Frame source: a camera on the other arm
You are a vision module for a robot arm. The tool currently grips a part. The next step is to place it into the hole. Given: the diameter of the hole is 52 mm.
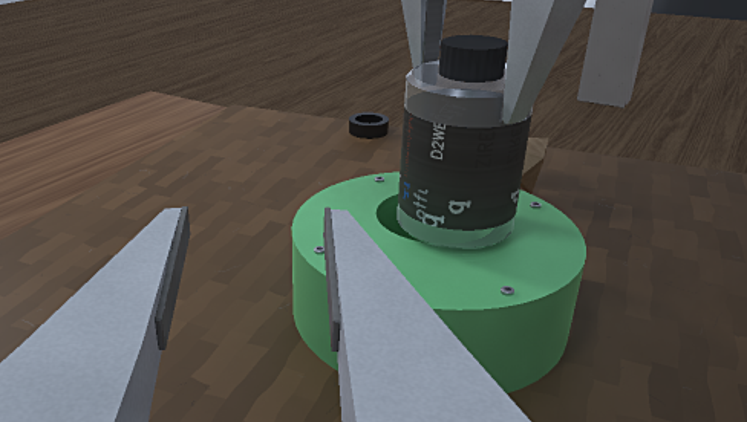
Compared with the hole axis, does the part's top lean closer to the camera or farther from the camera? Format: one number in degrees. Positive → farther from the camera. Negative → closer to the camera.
0
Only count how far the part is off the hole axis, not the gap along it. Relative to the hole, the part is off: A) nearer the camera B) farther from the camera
A
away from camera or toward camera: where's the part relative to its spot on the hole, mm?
toward camera, 9.7 mm
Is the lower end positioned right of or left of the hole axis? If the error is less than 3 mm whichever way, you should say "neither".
right
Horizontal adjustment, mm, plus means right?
-8.2 mm
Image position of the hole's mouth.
(435, 215)
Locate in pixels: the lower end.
(453, 223)
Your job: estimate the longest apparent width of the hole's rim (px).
120
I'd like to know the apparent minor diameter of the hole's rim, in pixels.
53
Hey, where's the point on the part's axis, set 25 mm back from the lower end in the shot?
(459, 169)
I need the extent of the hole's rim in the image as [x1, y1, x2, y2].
[376, 190, 496, 244]
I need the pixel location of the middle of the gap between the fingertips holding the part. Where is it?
(465, 101)
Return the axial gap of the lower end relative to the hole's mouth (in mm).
1.7
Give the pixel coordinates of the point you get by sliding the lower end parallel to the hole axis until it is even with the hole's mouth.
(453, 227)
